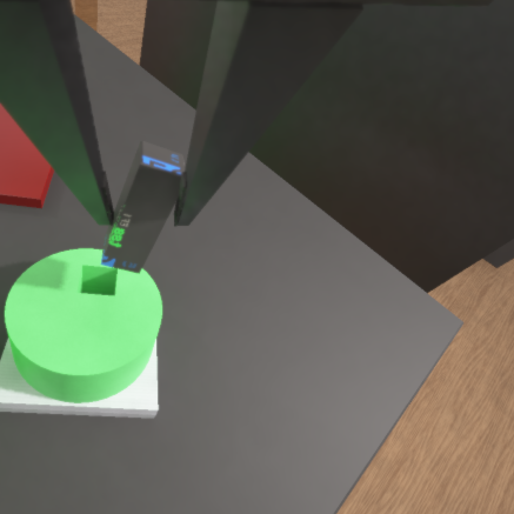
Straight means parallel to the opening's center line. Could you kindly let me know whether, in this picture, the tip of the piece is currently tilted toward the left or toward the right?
The tip is tilted toward the left.
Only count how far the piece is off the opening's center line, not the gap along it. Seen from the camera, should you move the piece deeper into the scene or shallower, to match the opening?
Deeper
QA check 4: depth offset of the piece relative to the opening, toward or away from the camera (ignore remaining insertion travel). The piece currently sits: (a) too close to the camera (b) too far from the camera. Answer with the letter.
a
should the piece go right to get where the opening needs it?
no
